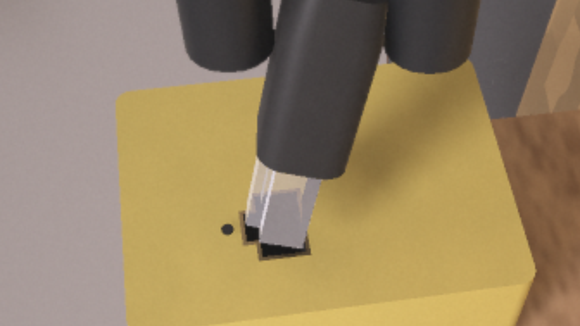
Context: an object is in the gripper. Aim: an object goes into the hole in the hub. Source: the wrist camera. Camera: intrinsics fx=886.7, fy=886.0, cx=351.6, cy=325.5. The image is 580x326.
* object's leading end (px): x=280, y=221
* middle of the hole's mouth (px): x=279, y=223
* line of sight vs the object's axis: 50°
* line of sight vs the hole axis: 35°
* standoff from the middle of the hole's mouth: 6.2 mm
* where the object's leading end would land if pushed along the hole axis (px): x=282, y=243
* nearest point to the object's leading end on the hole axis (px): x=277, y=201
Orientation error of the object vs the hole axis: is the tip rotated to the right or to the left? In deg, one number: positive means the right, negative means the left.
-14
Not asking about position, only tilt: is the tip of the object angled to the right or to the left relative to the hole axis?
left
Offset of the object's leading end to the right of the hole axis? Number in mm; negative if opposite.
0.2
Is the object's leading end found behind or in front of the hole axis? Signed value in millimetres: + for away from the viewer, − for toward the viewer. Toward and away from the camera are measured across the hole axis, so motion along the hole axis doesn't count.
-3.9
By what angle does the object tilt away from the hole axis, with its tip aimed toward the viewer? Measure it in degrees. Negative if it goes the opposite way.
13
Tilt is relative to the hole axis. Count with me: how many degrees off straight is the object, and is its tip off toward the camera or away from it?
13 degrees, toward the camera.
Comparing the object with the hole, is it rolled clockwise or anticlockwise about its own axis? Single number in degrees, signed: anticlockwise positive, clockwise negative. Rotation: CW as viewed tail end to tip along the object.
-9
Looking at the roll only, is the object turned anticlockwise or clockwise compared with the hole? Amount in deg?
9° clockwise
